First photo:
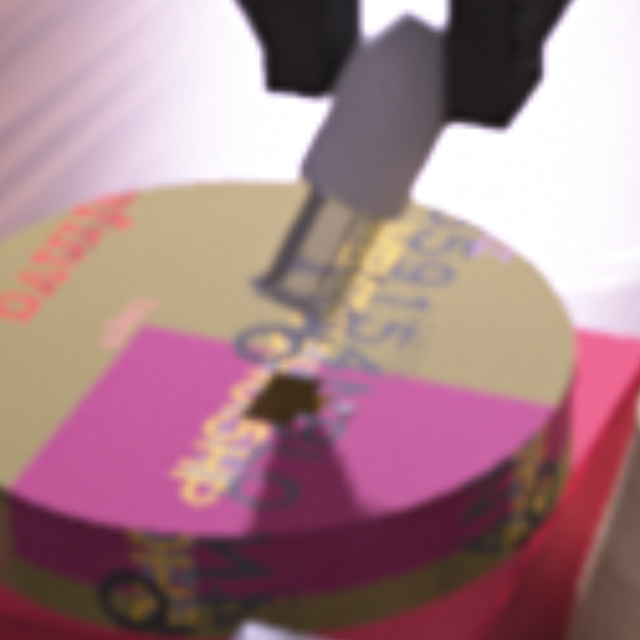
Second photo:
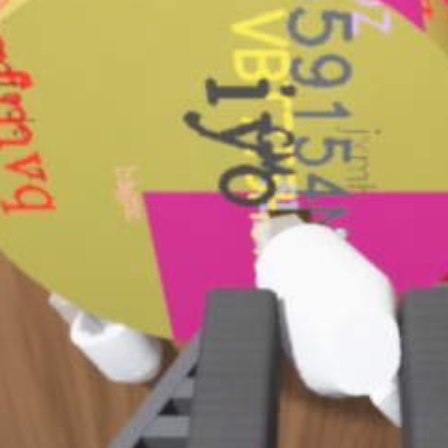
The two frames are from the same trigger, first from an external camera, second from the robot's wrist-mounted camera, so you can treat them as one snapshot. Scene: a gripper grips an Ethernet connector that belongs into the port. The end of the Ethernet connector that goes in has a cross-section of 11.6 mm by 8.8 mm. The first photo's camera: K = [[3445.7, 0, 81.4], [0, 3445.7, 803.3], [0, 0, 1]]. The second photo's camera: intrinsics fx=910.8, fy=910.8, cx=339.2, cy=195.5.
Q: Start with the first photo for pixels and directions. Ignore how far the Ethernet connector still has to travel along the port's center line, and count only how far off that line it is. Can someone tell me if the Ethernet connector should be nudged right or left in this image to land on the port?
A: It should be nudged left.
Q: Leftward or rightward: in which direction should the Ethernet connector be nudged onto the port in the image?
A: Leftward
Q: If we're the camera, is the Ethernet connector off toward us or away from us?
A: away from us
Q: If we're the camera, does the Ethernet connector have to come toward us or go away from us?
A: toward us
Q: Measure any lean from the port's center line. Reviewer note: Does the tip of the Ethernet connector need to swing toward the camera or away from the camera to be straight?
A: The tip needs to swing 20° away from the camera.
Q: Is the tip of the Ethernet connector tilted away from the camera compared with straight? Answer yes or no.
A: no
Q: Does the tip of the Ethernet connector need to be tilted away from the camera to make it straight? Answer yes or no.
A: yes
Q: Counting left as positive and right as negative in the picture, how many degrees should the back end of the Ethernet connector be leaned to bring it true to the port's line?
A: 29°
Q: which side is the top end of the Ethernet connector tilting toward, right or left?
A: right
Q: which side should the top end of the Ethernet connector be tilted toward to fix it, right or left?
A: left
